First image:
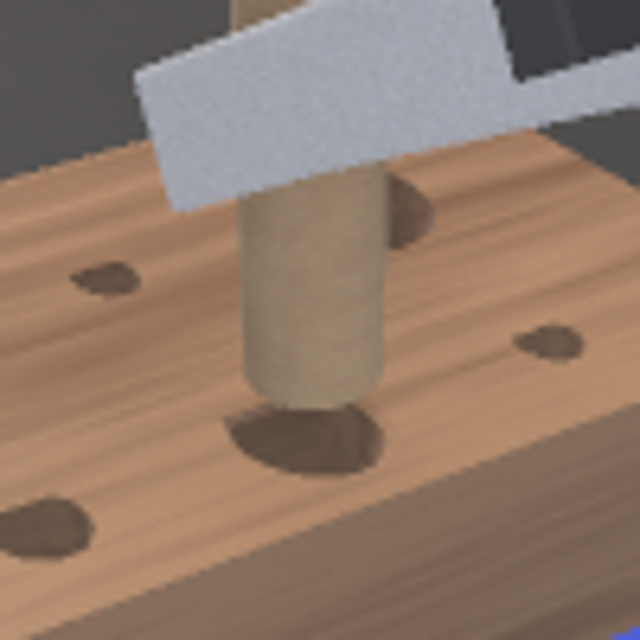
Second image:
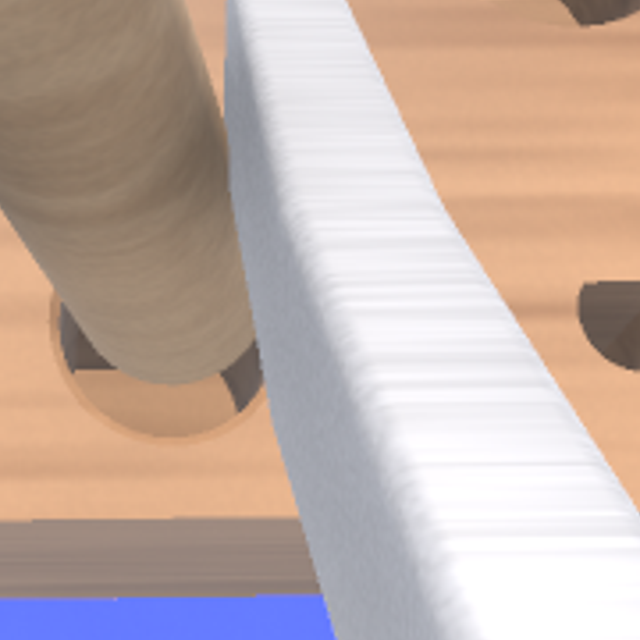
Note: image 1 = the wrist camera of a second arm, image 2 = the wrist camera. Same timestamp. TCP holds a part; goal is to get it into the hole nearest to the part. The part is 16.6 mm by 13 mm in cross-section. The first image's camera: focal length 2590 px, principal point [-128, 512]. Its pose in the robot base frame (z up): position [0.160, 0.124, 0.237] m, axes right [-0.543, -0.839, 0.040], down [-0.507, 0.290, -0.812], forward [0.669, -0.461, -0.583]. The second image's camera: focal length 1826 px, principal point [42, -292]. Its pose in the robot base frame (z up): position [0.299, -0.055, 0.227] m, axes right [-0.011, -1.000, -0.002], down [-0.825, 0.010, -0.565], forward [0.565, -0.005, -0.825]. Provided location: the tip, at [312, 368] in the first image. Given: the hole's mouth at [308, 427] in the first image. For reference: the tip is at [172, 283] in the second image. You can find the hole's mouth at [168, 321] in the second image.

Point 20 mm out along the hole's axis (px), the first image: [332, 284]
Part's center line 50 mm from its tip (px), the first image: [309, 3]
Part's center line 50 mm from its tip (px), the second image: [58, 47]
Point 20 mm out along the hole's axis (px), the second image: [182, 246]
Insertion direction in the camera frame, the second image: [0.00, 0.56, 0.83]
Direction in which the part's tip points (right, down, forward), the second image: [0.20, 0.54, 0.82]
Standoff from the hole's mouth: 8.1 mm
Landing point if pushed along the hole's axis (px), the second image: [167, 311]
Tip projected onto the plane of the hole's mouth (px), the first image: [303, 424]
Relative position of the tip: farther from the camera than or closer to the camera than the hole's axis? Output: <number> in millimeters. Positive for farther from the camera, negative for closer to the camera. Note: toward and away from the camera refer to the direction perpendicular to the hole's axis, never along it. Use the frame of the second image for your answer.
0.8
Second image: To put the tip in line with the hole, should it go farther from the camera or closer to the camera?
Closer
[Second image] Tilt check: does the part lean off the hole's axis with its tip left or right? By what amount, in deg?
Right, 10.9°
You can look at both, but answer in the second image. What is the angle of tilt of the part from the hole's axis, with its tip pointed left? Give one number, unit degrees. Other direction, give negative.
-10.9
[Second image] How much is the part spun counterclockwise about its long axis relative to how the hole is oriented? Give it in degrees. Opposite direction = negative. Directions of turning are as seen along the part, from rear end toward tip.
0.0
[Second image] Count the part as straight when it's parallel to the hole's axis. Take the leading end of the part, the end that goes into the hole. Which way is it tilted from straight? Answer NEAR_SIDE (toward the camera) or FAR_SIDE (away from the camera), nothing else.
FAR_SIDE
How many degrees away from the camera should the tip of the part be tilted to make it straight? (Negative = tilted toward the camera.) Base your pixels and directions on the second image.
-3.2°
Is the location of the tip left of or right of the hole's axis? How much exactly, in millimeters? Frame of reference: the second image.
Left, 0.2 mm
